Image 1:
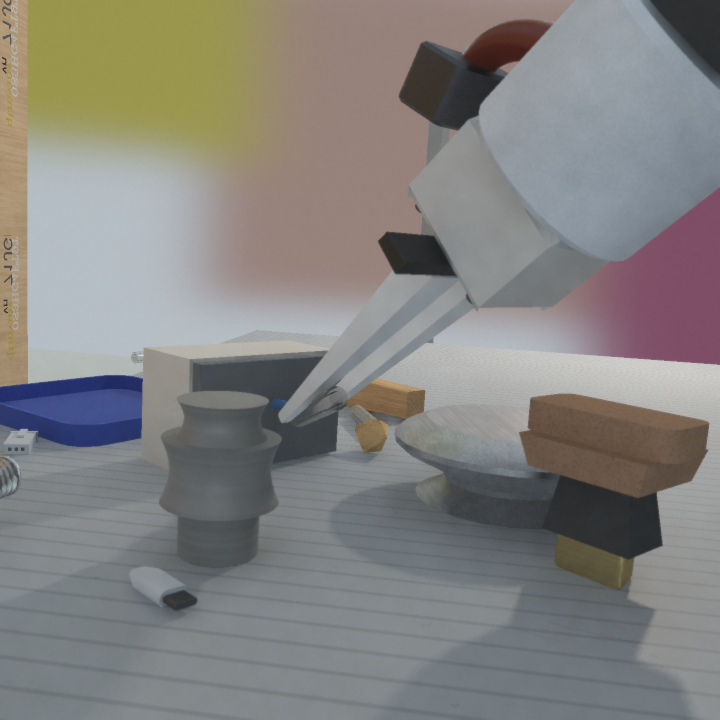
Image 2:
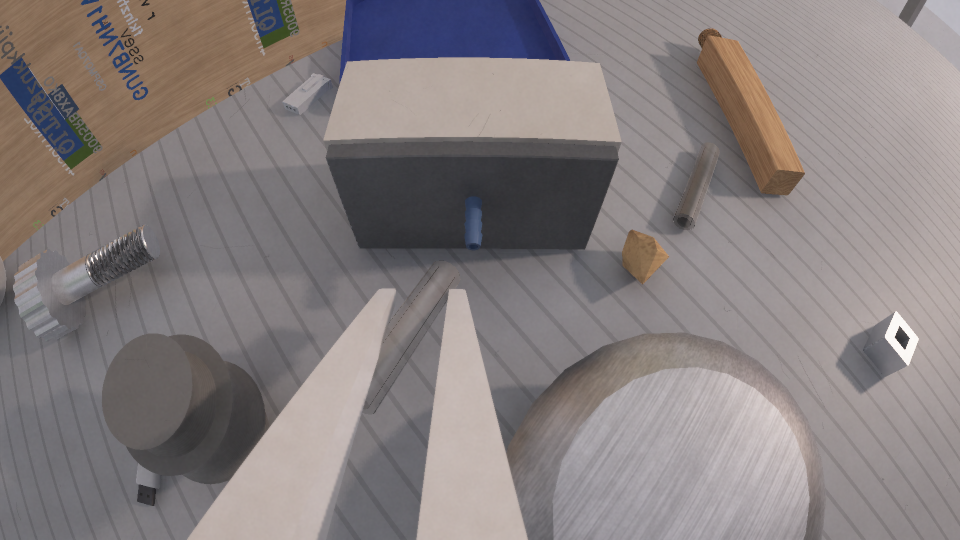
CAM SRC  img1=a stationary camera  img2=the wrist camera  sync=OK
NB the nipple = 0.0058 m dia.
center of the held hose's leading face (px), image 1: [298, 416]
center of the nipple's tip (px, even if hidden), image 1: [299, 410]
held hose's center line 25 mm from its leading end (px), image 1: [315, 408]
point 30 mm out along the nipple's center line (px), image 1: [341, 422]
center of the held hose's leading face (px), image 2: [445, 273]
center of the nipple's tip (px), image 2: [473, 246]
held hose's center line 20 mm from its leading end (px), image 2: [416, 315]
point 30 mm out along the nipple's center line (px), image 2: [472, 336]
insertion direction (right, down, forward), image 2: [0.00, -0.88, 0.48]
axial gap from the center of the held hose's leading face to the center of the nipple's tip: 9.5 mm
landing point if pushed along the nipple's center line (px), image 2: [446, 247]
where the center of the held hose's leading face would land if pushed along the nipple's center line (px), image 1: [285, 412]
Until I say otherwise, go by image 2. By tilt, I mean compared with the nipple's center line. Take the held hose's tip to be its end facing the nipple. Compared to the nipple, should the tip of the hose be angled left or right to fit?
Left.
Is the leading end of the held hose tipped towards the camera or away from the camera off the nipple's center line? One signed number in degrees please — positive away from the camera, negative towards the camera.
22
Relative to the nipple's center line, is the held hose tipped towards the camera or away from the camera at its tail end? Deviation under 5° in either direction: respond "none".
towards
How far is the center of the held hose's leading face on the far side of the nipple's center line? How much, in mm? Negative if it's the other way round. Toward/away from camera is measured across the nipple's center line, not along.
0.5
